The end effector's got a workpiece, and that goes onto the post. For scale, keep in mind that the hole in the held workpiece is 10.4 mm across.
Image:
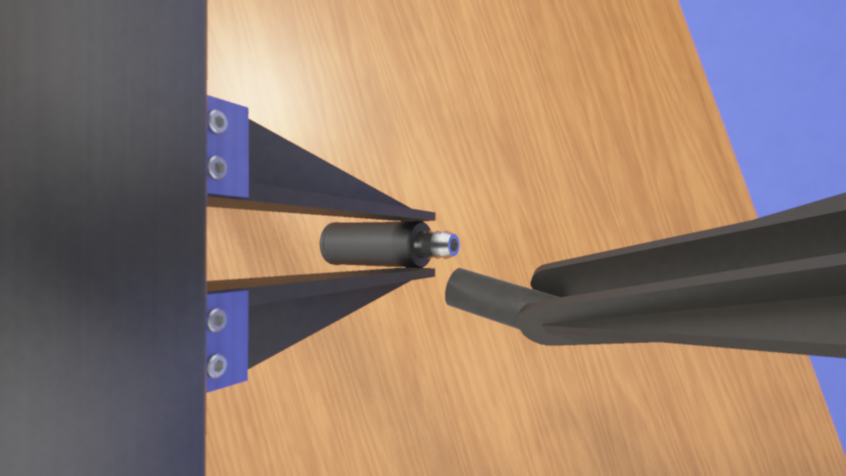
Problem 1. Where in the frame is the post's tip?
(453, 245)
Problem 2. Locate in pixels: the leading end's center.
(454, 286)
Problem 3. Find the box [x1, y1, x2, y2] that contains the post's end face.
[447, 233, 459, 256]
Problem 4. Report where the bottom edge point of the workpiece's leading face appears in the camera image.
(449, 305)
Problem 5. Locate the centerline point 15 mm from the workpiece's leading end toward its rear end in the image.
(494, 299)
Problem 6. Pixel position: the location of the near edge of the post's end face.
(447, 244)
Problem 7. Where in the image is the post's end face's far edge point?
(459, 245)
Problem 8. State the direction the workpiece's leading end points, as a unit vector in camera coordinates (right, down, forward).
[-0.85, -0.24, 0.46]
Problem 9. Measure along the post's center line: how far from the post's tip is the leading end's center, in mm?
2 mm
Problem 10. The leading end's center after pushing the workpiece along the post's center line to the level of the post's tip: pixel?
(449, 286)
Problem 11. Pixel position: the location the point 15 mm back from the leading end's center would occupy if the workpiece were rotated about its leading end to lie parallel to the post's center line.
(494, 289)
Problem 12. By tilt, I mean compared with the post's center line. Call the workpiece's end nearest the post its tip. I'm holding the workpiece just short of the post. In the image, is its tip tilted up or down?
Up
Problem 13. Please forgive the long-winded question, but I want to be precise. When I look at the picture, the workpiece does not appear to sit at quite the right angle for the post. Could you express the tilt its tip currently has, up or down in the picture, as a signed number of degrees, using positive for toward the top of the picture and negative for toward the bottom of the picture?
+13°
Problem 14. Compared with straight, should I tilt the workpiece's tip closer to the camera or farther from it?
Farther from the camera.
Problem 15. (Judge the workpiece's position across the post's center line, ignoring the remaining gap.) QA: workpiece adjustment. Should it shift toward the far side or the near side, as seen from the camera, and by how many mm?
Far side, 2 mm
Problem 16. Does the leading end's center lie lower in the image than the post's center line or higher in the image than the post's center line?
lower
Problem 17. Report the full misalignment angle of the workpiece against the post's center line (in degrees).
14
